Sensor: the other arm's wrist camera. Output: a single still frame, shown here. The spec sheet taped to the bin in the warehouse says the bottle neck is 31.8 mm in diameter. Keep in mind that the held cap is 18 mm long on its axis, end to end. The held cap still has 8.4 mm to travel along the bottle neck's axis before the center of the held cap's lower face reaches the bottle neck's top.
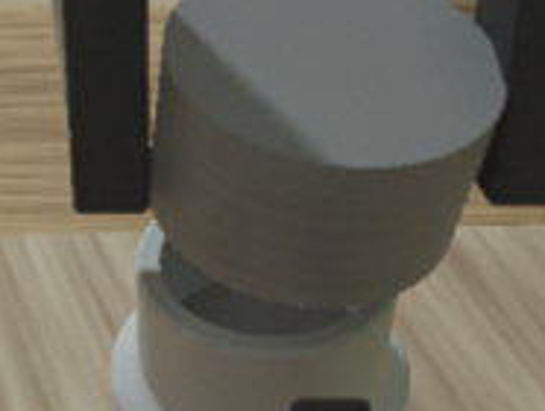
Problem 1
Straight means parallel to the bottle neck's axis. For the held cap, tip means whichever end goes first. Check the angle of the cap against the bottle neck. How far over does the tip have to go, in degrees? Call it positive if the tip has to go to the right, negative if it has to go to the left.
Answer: +6°
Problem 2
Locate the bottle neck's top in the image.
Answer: (267, 259)
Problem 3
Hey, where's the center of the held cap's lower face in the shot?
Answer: (300, 199)
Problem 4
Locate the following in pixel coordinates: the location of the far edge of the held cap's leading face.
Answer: (308, 107)
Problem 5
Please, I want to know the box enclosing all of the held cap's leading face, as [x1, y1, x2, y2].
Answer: [148, 105, 453, 309]
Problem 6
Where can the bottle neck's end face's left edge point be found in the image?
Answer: (141, 250)
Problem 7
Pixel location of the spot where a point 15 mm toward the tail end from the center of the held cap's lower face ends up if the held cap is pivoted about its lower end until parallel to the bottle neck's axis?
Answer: (313, 81)
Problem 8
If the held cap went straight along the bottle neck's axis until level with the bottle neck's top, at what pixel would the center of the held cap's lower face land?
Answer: (294, 257)
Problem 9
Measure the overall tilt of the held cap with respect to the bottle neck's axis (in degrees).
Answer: 6°
